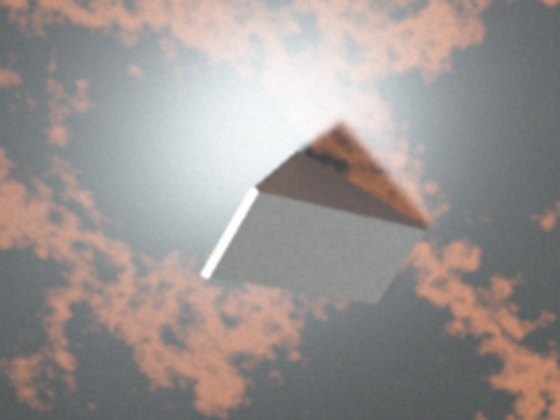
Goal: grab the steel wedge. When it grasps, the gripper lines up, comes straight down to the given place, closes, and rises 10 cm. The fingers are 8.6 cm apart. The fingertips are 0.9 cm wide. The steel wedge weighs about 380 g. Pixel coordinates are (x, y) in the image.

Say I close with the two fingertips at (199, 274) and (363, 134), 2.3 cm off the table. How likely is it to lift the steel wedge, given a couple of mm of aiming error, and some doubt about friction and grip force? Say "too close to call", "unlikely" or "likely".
likely
